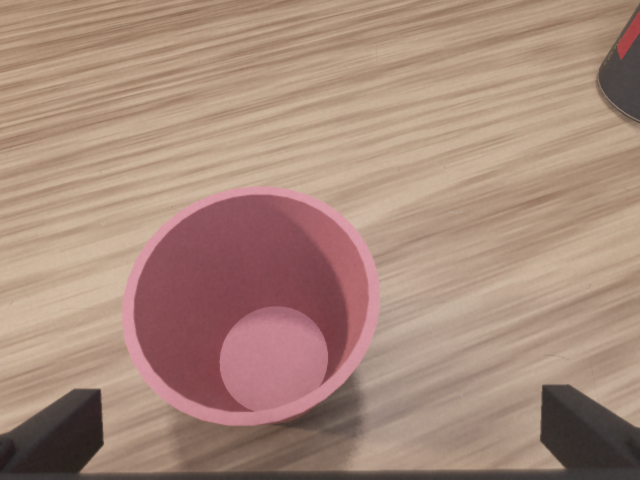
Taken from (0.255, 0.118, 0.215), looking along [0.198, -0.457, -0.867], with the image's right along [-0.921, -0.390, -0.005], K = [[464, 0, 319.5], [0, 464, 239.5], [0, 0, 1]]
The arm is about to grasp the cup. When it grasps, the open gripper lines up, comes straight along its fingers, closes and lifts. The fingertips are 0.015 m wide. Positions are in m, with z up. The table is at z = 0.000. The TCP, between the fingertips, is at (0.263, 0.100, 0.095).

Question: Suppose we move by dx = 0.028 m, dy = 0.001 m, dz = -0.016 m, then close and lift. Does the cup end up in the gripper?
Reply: No.
